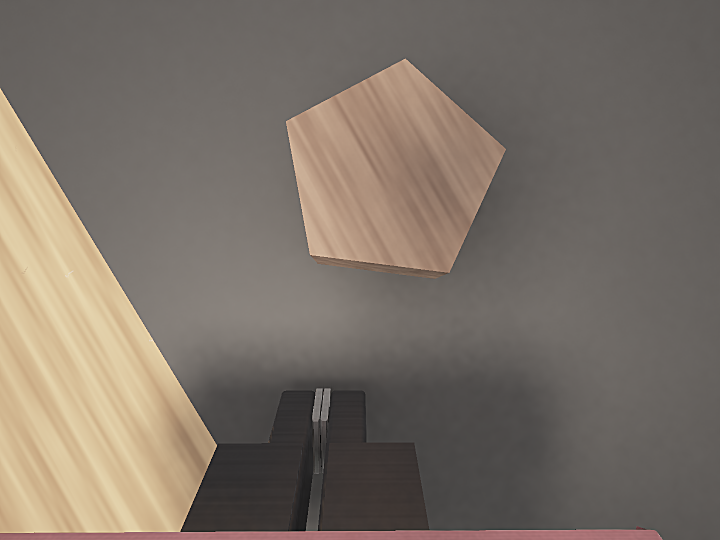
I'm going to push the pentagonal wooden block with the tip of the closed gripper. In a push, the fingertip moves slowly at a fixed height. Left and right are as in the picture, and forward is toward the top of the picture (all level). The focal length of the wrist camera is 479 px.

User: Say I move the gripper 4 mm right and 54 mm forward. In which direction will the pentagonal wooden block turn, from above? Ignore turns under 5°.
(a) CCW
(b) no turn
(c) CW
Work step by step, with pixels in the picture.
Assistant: The push goes from (324, 413) to (339, 228).
In the picture, it goes mostly up.
The center of mass is at (388, 182). Projected to the push's height, it's at (387, 186).
The push's line passes left of the center of mass.
Pushing up, left of the center of mass, turns it clockwise.
Answer: c
